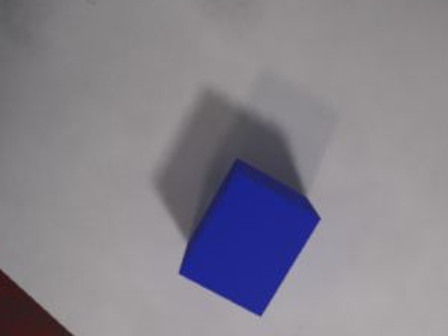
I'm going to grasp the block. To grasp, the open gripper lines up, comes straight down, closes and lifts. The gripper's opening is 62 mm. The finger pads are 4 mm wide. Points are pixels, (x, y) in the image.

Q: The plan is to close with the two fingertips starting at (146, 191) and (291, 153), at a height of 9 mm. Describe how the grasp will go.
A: A finger catches its edge, and pushes it aside.
